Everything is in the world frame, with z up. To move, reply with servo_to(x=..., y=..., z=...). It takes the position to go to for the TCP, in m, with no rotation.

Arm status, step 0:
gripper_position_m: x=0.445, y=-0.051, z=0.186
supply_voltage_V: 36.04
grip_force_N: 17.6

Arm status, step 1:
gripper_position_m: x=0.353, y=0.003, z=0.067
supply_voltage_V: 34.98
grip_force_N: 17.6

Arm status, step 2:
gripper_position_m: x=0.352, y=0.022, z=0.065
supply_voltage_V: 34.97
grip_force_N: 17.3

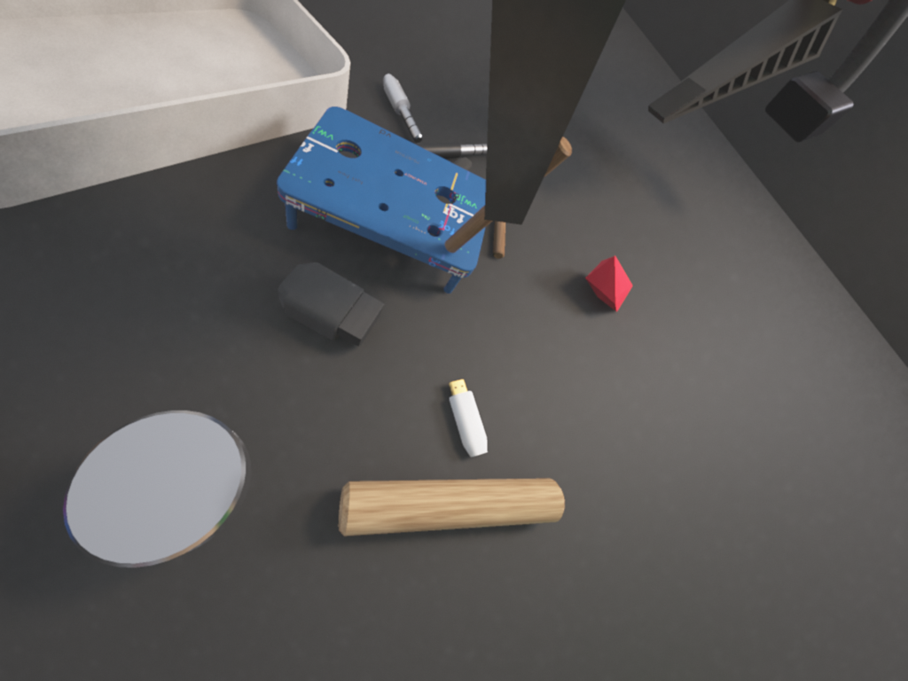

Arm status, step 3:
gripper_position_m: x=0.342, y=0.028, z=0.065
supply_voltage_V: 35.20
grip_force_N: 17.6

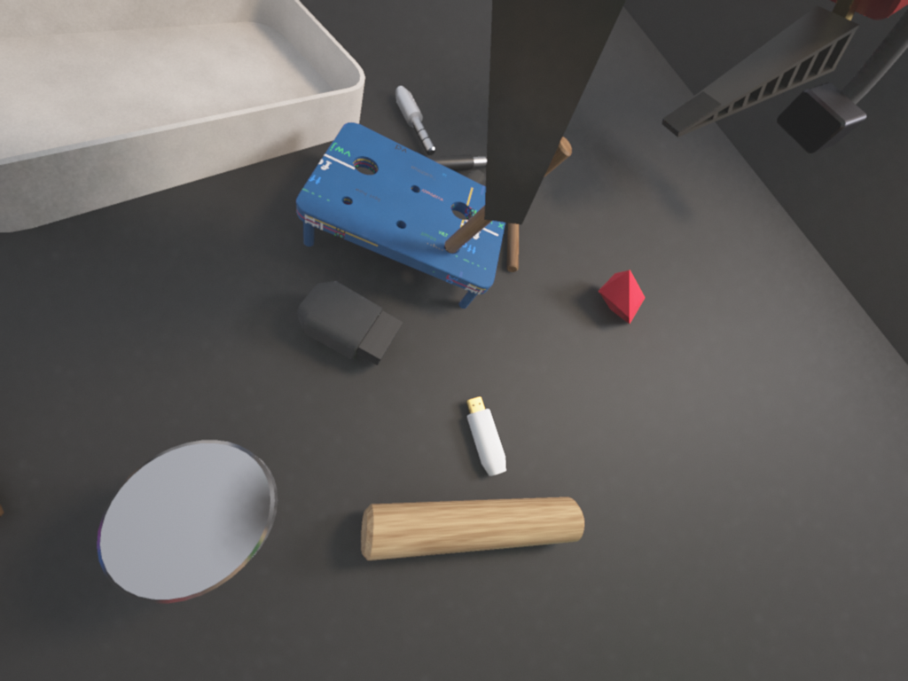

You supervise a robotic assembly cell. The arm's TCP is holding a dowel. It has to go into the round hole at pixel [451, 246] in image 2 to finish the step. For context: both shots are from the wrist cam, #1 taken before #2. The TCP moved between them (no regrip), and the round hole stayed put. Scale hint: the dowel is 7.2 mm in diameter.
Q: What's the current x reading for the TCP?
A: 0.342 m
